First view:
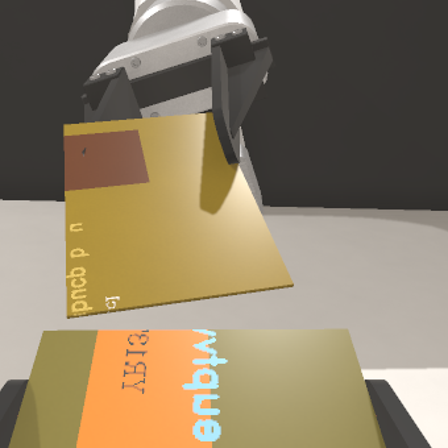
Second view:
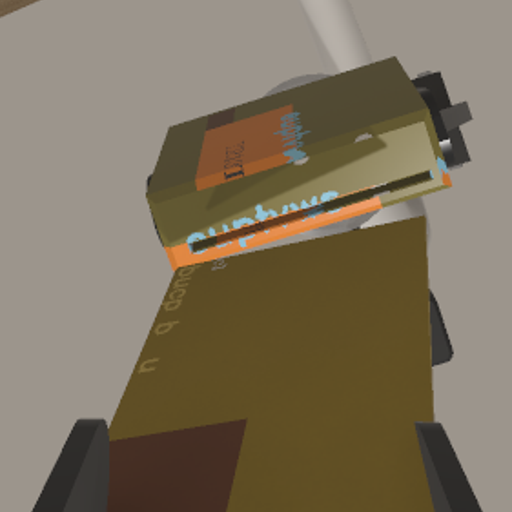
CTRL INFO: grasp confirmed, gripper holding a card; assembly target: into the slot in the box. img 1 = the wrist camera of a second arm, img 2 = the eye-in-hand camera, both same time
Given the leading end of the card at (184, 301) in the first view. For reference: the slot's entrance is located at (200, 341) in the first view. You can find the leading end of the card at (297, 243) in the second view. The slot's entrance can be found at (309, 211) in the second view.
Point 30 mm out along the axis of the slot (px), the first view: (199, 253)
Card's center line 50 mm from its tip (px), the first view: (154, 177)
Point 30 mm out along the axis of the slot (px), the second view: (318, 279)
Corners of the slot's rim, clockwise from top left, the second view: (191, 243), (427, 171), (429, 179), (194, 251)
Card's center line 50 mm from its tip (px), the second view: (257, 433)
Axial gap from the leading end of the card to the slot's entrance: 0.011 m
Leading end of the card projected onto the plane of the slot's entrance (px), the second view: (295, 220)
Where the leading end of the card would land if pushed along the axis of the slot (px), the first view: (183, 337)
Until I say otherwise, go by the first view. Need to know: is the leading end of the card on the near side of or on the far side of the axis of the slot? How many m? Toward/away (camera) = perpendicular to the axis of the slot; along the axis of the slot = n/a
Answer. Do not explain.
Near side, 0.001 m
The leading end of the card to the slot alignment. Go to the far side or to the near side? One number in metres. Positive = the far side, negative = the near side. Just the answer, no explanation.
0.001
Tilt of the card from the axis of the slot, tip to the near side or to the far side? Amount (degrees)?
Far side, 5°
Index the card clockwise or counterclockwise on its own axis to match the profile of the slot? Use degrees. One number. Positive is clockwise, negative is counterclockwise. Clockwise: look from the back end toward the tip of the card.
0
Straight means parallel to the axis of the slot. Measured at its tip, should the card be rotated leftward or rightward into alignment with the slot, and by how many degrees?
Leftward, 11°
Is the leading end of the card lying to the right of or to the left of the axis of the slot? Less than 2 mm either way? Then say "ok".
Left
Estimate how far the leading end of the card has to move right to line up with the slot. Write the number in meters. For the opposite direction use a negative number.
0.004
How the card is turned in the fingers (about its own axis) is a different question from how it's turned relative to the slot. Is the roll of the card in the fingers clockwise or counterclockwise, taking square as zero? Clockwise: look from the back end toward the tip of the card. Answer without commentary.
Counterclockwise
